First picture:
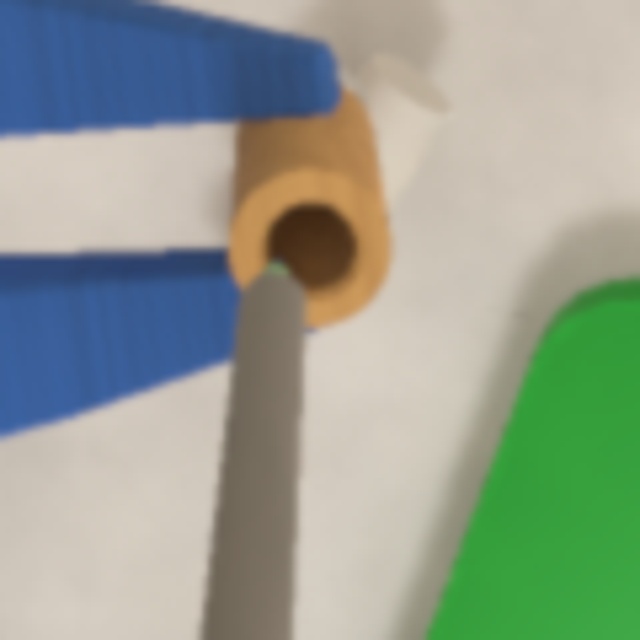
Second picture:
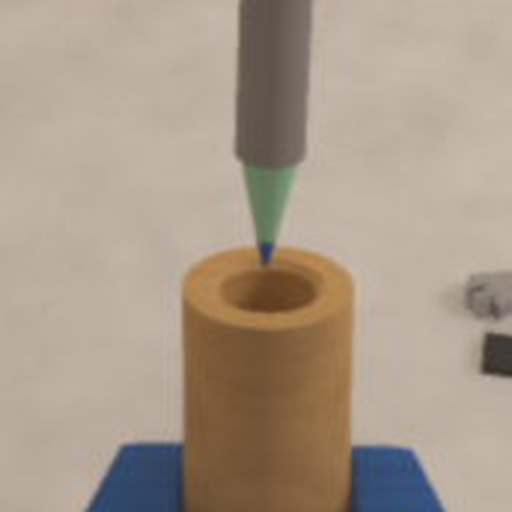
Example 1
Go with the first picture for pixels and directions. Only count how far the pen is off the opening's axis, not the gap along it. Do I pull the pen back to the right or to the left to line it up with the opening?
right
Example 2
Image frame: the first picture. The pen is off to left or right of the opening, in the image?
Left
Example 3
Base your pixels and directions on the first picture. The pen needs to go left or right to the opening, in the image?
Right
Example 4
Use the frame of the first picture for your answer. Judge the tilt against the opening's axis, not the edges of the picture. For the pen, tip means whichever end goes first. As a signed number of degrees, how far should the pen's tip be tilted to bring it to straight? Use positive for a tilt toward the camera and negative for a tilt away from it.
-2°
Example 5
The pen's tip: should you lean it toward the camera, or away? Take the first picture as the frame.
away
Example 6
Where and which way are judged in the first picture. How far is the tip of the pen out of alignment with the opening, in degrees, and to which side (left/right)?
2 degrees, right
